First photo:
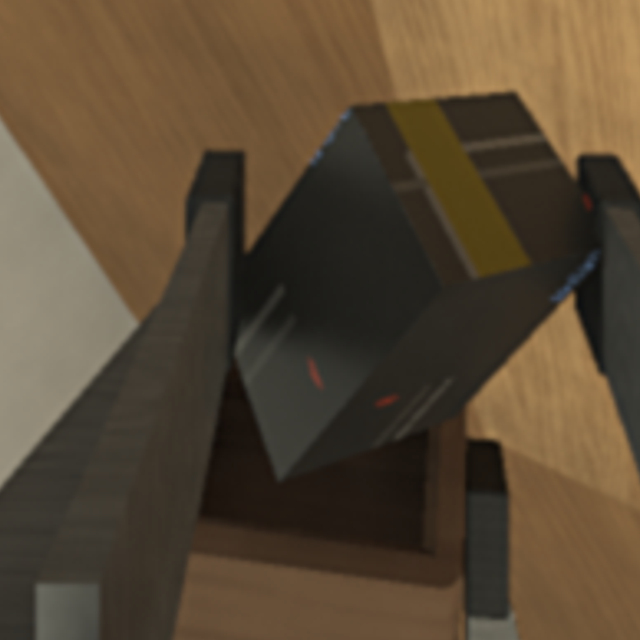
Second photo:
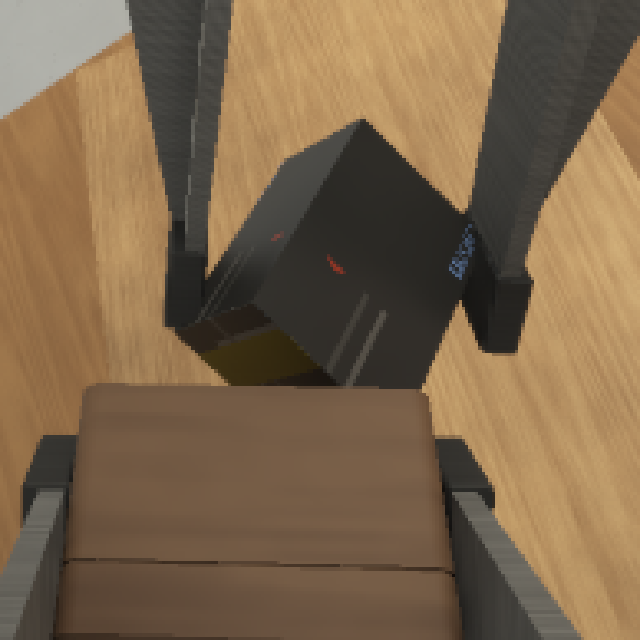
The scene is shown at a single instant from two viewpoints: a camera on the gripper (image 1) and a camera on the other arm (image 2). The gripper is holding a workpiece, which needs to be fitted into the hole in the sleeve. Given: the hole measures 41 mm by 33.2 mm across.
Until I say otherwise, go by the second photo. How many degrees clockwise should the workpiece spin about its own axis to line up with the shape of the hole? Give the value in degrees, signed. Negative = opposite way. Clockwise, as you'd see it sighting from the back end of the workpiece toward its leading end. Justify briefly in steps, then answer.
Across its leading end, its midline runs from (209, 317) to (349, 449)
Matched to the hole, that would run from (194, 341) to (372, 430)
So it's rolled about 37° counterclockwise
Answer: 37
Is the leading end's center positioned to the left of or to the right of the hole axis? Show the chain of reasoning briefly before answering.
Leading end at (280, 384), hole at (253, 454)
Gap along the axis ≈ 13.1 mm
Pushed straight in, it lands at (282, 457)
Its miss has a component of 28.4 px right
Scale that way ≈ 5.99 px/mm
Offset = 28.4 / 5.99 = 4.7 mm
Answer: right
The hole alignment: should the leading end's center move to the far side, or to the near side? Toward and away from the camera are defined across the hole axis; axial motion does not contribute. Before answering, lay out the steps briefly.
The second photo: leading end at (280, 384), hole at (253, 454)
The first photo: leading end at (335, 358), hole at (307, 412)
Let g be the gap along the axis, d the offset away from the second photo's camera, and s the offset to the right in the second photo
s ≈ 4.7 mm
In the second photo it looks 11.5 mm out along the axis: 0.91 g - 0.42 d + 0.01 s = 11.5
In the first photo it looks 7.1 mm out along the axis: 0.55 g + 0.81 d - 0.18 s = 7.1
Solving: g = 13.0 mm, d = 1.0 mm
Answer: near side
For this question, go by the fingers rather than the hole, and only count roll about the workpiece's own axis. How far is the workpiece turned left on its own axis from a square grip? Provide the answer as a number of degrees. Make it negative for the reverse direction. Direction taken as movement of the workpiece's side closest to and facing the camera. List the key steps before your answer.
Across its leading end, its midline runs from (209, 317) to (349, 449)
Square in the fingers, that would run from (194, 335) to (371, 436)
So it's rolled about 30° right
Answer: -30
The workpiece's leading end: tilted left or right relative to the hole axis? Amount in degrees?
left, 27°
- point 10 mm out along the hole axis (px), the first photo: (306, 372)
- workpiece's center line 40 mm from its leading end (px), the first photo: (458, 207)
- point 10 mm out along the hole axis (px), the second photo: (253, 398)
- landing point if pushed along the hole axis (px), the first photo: (335, 411)
